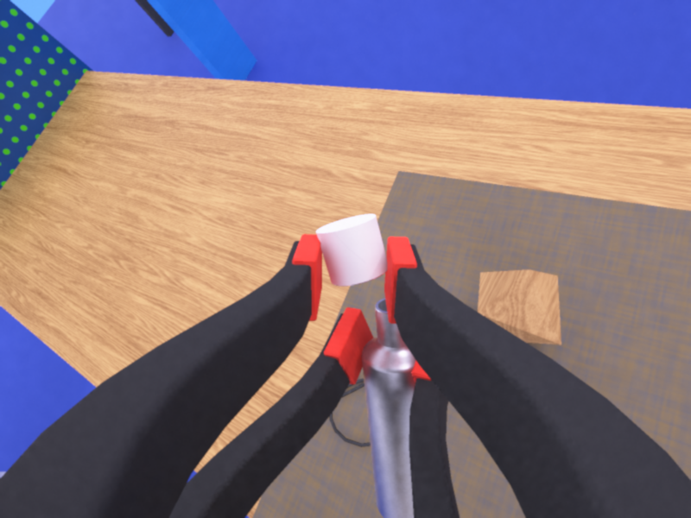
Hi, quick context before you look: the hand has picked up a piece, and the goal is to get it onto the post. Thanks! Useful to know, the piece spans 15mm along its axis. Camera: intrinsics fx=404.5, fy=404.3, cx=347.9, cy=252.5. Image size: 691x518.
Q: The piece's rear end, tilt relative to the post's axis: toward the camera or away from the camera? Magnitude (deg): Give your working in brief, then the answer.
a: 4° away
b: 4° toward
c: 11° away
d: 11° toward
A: Leading end at [359, 274]
10 mm back along its center line: [350, 241]
If it were straight, that would be at [356, 241]
The difference has a component of 0.8 px away from the camera
At about 1.07 px/mm, that's 0.8 / 1.07 = 0.7 mm
Its rear end leans asin(0.7 / 10) = 4° that way, so its leading end points toward the camera
So: a
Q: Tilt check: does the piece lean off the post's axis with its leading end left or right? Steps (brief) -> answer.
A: Leading end at [359, 274]
10 mm back along its center line: [350, 241]
If it were straight, that would be at [356, 241]
The difference has a component of 6.2 px left
At about 3.62 px/mm, that's 6.2 / 3.62 = 1.7 mm
Its rear end leans asin(1.7 / 10) = 10° that way, so its leading end points right
So: right
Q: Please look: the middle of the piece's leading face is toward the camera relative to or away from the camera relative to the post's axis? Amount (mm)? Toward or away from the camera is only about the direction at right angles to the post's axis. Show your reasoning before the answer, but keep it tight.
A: Leading end at [359, 274], post at [393, 304]
Gap along the axis ≈ 13.5 mm
Pushed straight on, it lands at [364, 317]
Its miss has a component of 10.2 px toward the camera
Scale that way ≈ 1.53 px/mm
Offset = 10.2 / 1.53 = 6.7 mm
So: toward, 6.7 mm
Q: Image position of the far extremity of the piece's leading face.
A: [360, 266]
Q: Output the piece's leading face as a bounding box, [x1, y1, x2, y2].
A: [331, 263, 388, 286]
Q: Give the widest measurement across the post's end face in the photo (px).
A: 39 px
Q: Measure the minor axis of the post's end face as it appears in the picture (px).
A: 17 px
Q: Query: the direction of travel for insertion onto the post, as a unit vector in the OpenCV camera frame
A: [0.10, 0.94, 0.32]
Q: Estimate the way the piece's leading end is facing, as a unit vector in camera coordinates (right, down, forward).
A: [0.26, 0.94, 0.23]
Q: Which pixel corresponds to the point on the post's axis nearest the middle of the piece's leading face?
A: [391, 263]
